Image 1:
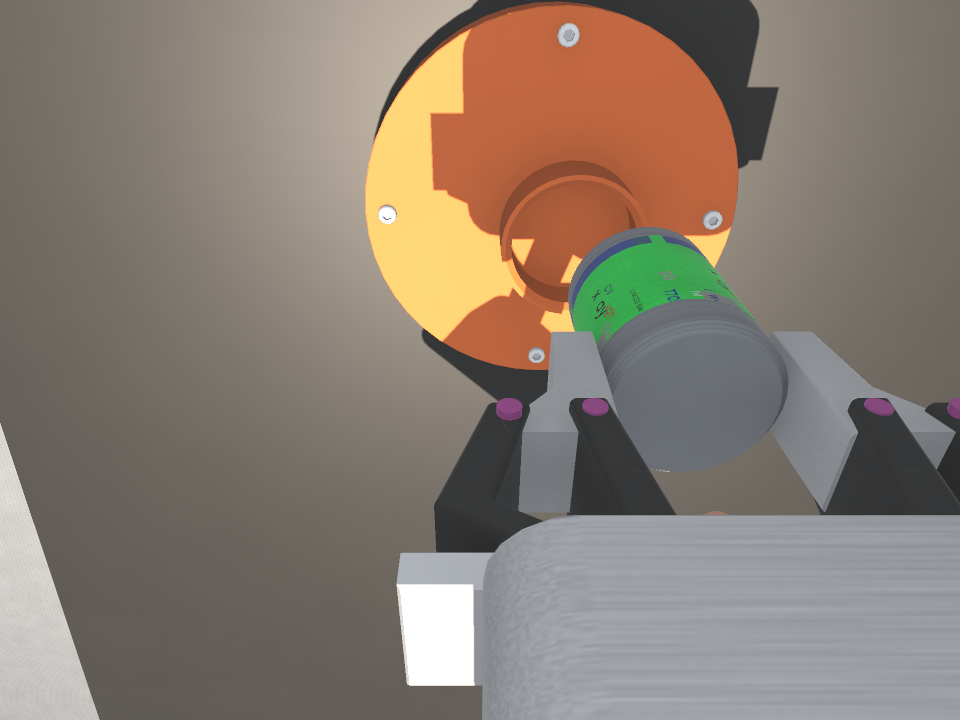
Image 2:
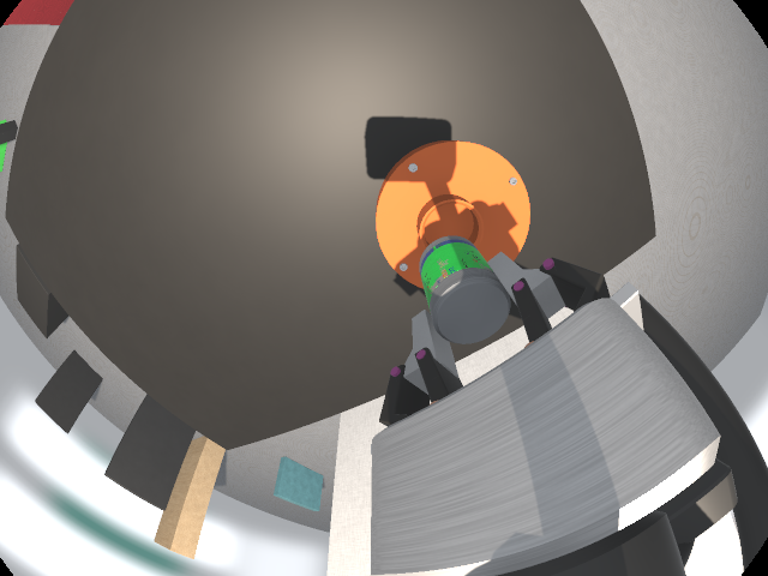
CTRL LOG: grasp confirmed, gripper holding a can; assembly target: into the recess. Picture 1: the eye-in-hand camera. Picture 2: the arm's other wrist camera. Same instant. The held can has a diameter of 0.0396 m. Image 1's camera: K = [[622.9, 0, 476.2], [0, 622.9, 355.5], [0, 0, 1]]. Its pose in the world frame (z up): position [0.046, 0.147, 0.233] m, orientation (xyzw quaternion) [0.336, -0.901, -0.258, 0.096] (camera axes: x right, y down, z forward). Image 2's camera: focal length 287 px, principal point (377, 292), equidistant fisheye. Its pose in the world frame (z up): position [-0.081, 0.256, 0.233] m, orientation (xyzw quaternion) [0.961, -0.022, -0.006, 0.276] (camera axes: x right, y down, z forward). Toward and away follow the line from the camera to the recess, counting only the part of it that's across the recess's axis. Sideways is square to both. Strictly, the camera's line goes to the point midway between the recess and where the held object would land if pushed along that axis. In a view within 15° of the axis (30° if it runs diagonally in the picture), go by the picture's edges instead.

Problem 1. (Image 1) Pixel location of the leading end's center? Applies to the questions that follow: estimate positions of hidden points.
(637, 291)

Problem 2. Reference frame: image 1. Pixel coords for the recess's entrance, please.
(574, 249)

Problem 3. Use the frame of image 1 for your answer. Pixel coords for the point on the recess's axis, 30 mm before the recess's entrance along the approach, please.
(588, 289)

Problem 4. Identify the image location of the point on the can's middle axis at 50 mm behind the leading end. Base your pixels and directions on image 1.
(687, 393)

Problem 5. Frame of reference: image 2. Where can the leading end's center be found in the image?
(449, 263)

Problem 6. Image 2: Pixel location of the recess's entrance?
(452, 231)

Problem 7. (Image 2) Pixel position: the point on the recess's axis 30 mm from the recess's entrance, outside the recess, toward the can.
(463, 248)

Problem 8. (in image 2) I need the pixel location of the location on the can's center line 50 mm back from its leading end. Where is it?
(471, 309)

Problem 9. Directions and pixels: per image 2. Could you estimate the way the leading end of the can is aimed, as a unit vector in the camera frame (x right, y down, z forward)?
[0.00, -0.53, 0.85]

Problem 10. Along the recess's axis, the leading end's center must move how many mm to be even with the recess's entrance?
33.1 mm

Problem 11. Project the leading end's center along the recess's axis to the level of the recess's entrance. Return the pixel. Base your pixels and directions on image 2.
(439, 243)

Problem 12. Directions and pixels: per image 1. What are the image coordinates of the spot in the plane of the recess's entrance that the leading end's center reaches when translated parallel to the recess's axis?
(615, 246)

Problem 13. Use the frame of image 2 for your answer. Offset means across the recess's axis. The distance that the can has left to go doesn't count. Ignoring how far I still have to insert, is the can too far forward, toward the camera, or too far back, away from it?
It's too far back.

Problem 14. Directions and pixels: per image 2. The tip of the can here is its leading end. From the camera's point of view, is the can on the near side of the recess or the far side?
The far side.
